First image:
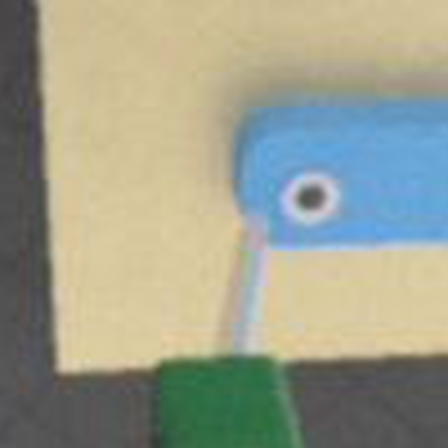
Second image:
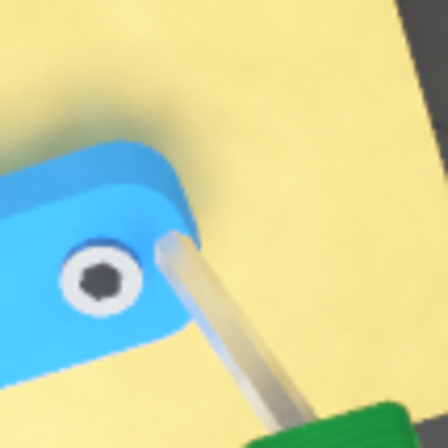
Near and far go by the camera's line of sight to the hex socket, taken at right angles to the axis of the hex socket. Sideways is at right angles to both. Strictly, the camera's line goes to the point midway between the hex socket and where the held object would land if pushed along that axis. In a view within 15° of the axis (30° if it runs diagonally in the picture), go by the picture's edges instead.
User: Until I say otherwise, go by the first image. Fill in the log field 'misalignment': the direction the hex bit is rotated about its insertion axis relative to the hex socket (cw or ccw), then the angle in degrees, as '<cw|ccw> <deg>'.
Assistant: ccw 11
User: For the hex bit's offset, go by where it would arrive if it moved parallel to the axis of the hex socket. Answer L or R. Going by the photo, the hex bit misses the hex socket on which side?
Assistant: L
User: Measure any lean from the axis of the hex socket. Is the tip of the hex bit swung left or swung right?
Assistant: It's swung right.
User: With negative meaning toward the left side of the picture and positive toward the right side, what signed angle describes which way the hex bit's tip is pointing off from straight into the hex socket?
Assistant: +13°
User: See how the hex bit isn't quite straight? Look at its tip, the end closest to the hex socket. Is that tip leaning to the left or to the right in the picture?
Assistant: Right
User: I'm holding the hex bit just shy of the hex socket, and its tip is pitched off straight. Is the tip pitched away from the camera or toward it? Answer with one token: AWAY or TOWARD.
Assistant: AWAY
